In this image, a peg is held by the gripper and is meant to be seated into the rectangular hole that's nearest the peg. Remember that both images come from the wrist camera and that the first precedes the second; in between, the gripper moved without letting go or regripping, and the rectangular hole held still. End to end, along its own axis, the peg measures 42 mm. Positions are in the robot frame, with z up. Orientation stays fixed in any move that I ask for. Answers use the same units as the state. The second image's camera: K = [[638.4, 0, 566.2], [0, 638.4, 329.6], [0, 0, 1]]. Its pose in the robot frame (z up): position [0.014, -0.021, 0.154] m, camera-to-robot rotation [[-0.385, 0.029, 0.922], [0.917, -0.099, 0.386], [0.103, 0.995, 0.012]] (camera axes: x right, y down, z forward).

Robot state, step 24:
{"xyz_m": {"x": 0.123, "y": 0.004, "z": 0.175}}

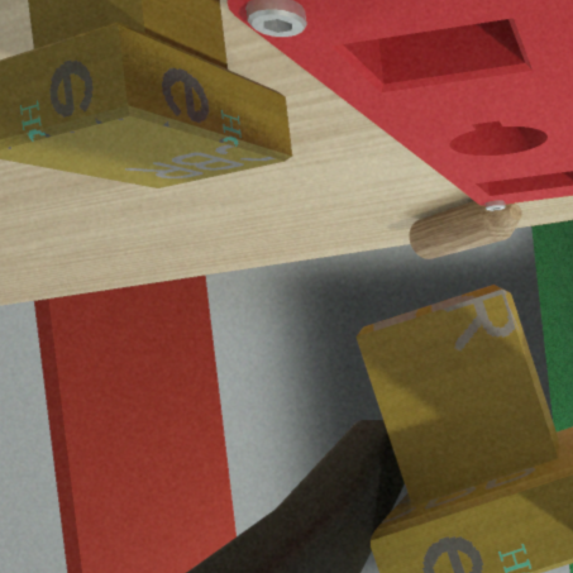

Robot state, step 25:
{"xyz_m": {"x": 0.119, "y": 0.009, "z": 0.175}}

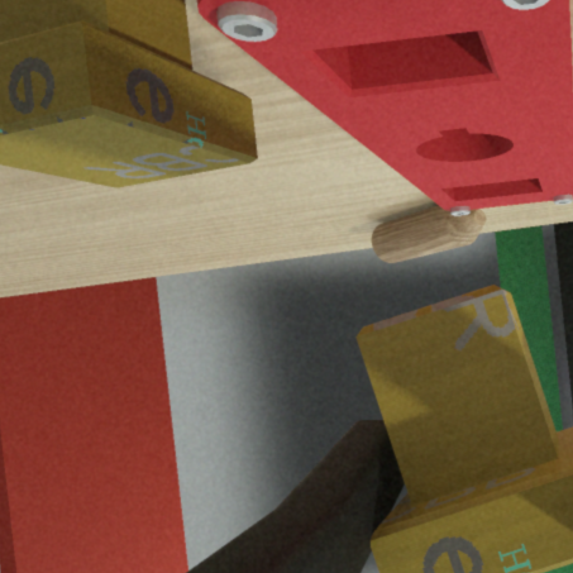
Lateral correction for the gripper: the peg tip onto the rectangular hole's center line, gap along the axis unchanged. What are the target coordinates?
{"x": 0.117, "y": 0.008, "z": 0.175}
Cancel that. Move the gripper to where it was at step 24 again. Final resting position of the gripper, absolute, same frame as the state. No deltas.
{"x": 0.123, "y": 0.004, "z": 0.175}
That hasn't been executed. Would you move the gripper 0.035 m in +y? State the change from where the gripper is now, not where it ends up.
{"x": 0.000, "y": 0.035, "z": 0.000}
